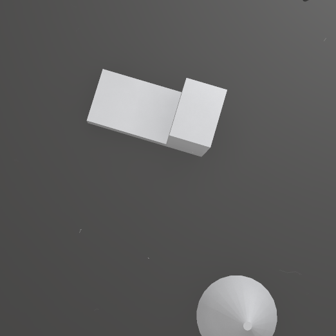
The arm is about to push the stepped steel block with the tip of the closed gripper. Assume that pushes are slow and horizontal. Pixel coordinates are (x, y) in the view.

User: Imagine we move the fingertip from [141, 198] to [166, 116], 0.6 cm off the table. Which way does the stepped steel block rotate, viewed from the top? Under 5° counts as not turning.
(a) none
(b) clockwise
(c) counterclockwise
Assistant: b
